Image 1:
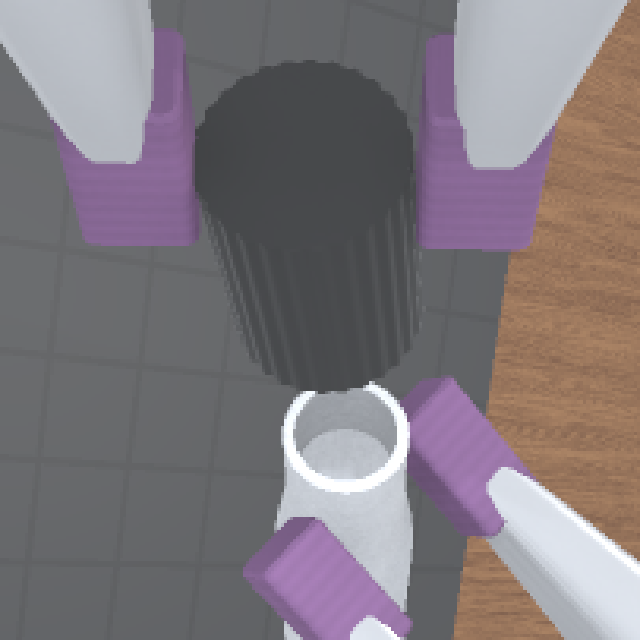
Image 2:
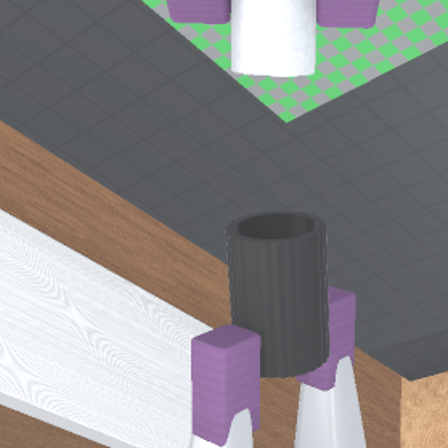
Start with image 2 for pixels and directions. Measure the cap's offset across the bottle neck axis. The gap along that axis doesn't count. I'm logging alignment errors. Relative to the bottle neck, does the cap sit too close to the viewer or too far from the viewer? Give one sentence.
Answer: It sits too far from the viewer.
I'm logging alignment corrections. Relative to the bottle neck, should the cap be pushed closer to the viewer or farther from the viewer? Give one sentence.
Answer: It should be pushed closer to the viewer.
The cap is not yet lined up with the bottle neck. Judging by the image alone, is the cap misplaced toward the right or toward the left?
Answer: Toward the right
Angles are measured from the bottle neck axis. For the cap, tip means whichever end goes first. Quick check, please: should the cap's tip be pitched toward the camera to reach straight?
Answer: No
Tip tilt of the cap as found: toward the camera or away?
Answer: As found, the tip is tilted 3° toward the camera.
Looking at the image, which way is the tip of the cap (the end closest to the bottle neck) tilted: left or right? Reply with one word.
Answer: left
